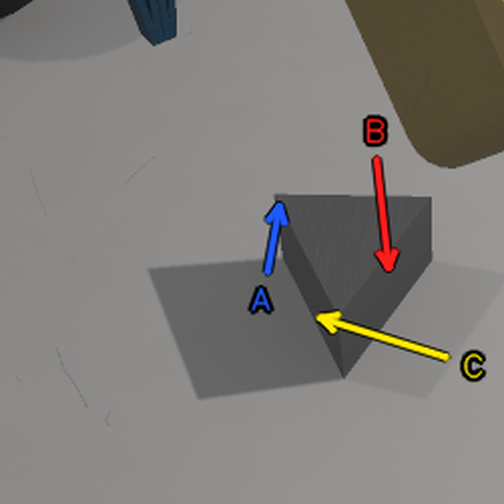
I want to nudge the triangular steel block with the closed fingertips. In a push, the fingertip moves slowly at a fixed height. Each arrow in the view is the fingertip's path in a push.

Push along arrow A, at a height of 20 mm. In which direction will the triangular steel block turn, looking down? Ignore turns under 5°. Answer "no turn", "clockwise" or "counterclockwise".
clockwise
